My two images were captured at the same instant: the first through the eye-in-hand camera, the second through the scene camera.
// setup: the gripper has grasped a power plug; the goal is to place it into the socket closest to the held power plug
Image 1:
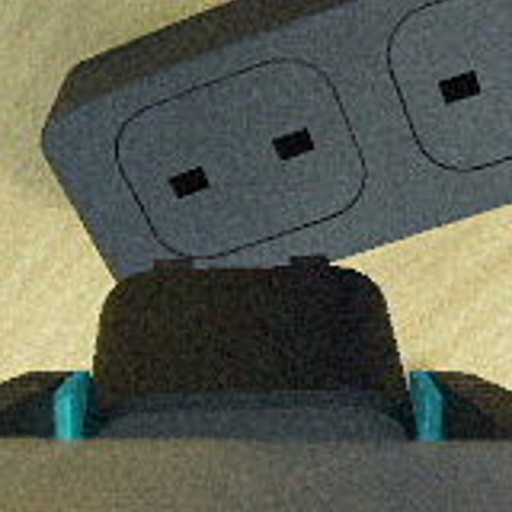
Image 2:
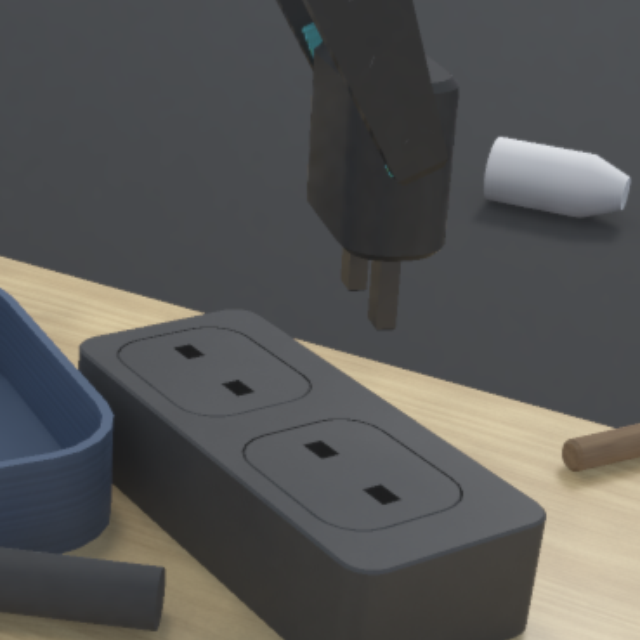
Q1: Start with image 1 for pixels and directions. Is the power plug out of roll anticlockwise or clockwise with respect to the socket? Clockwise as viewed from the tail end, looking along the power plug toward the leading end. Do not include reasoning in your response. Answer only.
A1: Clockwise

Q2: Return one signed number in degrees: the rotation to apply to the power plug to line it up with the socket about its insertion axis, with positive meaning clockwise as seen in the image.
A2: -22

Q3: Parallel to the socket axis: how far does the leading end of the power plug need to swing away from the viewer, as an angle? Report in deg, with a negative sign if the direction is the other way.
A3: -1

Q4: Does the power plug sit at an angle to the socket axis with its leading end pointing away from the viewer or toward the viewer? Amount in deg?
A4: 1° away

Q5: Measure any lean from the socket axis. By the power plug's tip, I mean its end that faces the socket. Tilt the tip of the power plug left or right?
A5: Right

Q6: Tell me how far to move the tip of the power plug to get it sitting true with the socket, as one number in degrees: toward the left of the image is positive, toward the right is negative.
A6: -3°
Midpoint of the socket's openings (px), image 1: [240, 163]
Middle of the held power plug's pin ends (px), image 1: [241, 265]
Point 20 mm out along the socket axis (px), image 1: [238, 213]
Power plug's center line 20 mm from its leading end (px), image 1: [244, 333]
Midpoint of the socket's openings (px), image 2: [351, 471]
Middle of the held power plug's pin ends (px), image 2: [367, 305]
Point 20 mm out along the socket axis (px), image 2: [360, 387]
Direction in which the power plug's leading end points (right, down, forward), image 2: [-0.03, 0.88, 0.47]
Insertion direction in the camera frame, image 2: [-0.06, 0.86, 0.51]
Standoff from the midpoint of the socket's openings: 38.1 mm
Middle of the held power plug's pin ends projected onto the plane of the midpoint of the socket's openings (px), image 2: [349, 469]
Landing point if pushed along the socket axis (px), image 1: [246, 162]
